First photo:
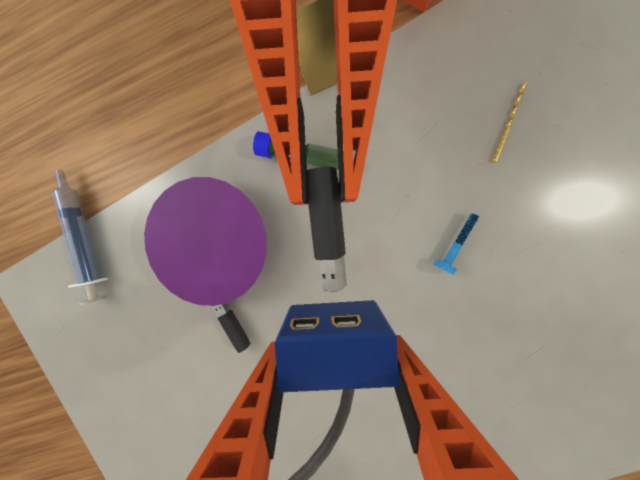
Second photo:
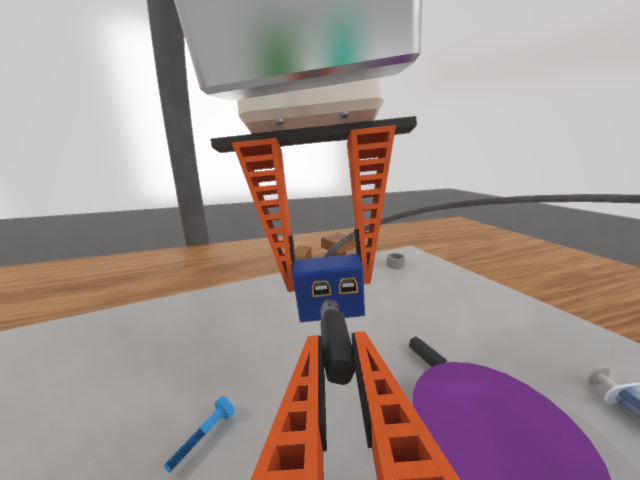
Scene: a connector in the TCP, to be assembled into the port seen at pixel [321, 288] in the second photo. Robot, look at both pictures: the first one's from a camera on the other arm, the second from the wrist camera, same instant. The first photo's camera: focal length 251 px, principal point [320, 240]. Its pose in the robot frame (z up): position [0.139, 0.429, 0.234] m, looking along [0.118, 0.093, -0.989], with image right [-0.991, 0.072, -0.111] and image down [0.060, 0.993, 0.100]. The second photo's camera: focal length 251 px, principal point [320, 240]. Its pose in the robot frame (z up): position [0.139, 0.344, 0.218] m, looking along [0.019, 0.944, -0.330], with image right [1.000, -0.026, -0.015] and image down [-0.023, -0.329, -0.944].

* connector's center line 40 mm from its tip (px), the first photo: [322, 180]

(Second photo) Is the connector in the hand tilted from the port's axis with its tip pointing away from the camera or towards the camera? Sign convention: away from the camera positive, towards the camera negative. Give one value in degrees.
2.8

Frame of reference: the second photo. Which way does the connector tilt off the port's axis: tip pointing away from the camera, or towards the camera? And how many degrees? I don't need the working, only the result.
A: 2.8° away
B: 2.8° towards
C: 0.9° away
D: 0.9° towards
A

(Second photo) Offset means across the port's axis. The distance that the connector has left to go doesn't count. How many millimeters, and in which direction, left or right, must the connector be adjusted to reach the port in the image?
4 mm, left

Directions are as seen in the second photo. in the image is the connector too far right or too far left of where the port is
too far right
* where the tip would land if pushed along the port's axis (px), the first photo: [335, 317]

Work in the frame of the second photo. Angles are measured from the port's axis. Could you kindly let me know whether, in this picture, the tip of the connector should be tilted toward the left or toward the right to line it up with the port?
The tip should be tilted toward the right.

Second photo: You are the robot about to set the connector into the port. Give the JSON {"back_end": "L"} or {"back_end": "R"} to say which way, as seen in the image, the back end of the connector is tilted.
{"back_end": "R"}

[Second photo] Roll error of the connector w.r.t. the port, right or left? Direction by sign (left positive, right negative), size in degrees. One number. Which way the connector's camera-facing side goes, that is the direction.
-23.4

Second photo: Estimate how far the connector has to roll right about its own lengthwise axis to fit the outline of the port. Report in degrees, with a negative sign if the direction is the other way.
-23.4
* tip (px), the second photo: [329, 305]
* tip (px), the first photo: [333, 288]

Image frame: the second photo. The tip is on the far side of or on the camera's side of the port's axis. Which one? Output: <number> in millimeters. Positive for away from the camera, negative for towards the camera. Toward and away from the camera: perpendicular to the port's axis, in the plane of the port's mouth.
4

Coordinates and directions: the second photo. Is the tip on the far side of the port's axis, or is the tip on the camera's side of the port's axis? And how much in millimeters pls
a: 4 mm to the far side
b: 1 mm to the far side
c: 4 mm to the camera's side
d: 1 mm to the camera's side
a
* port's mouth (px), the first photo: [346, 321]
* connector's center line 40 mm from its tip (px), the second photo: [339, 364]
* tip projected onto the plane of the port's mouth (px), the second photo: [328, 294]
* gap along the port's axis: 11 mm
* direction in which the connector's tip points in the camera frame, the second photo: [-0.06, -0.30, 0.95]
